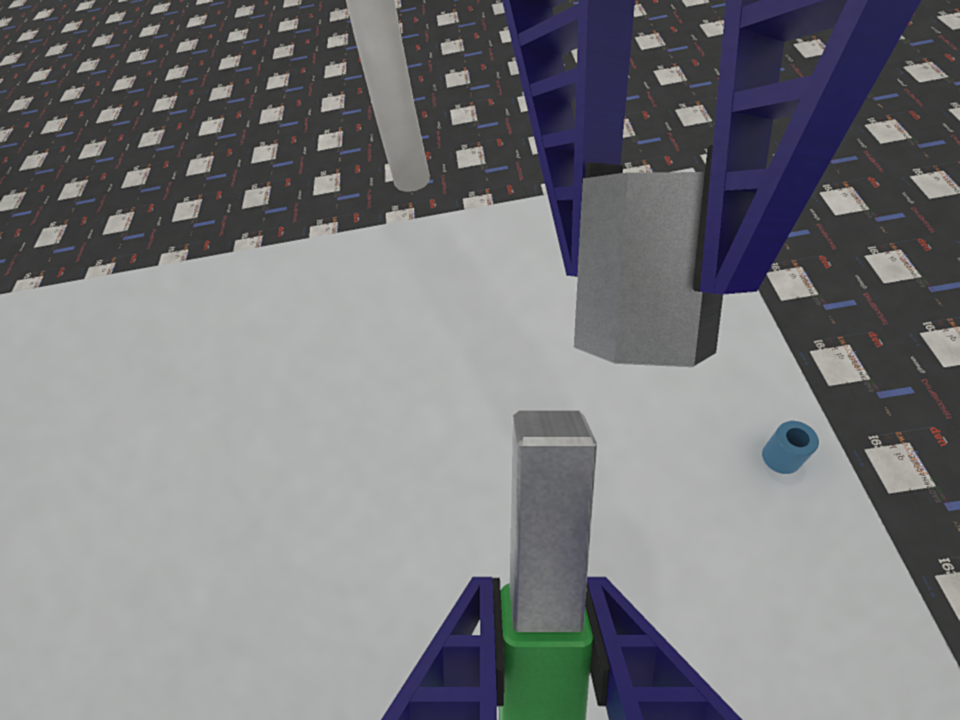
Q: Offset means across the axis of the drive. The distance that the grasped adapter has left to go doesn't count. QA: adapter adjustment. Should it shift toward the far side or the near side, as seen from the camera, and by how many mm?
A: Near side, 20.8 mm

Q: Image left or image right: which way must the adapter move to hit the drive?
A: Image left

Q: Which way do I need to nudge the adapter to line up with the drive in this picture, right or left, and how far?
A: Left, 14.9 mm

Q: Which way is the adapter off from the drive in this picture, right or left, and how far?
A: Right, 14.9 mm

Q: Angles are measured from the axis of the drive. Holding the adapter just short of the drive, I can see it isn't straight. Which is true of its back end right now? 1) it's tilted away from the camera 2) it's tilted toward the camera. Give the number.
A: 1
